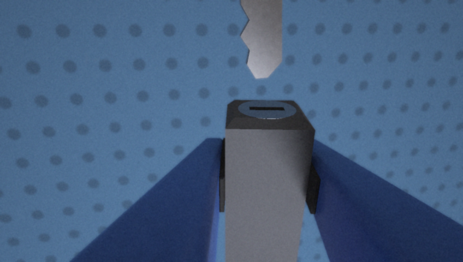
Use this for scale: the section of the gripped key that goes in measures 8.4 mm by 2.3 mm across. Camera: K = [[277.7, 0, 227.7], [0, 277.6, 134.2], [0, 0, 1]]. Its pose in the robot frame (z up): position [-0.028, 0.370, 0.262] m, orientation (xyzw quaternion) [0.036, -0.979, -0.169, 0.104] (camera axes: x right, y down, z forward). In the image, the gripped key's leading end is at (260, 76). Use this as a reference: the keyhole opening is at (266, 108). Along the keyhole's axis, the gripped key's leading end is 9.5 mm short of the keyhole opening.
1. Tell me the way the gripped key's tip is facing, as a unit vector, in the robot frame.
[-0.20, 0.98, -0.07]
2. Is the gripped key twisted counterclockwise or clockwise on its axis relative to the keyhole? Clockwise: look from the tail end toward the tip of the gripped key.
Counterclockwise
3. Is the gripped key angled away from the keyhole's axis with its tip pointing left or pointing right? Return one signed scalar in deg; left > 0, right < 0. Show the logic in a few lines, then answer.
Tip at (260, 76)
10 mm back along its center line: (259, 26)
If it were straight, that would be at (263, 26)
The difference has a component of 3.9 px left
At about 5.1 px/mm, that's 3.9 / 5.1 = 0.8 mm
Its tail end leans asin(0.8 / 10) = 5° that way, so its tip points right
Final answer: -5
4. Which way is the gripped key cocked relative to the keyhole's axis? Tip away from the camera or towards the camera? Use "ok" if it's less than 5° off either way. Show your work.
If it were straight, the gripped key would be seen about 78° from end-on
It's seen about 76° from end-on
Its tail end leans 78 - 76 = 2° towards the camera, so its tip points away from the camera
Final answer: ok
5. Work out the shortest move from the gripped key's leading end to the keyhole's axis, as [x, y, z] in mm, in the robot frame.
[-4.0, -0.9, -6.5]
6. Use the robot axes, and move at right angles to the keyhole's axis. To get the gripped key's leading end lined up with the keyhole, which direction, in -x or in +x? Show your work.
Move right ≈ 1.8 mm, along [-0.94, -0.09, 0.32]
Move away from the camera ≈ 7.5 mm, along [-0.31, -0.10, -0.95]
x: 1.8 × -0.94 + 7.5 × -0.31 = -4.0 mm
Final answer: -x
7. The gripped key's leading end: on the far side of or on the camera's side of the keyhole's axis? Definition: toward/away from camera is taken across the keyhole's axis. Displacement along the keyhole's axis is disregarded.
Camera's side
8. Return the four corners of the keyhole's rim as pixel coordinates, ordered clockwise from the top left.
(249, 106), (283, 107), (285, 110), (249, 110)
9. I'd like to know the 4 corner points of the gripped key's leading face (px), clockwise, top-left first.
(254, 76), (265, 75), (267, 77), (255, 78)
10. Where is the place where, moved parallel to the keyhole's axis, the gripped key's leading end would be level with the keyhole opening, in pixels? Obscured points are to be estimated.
(258, 118)
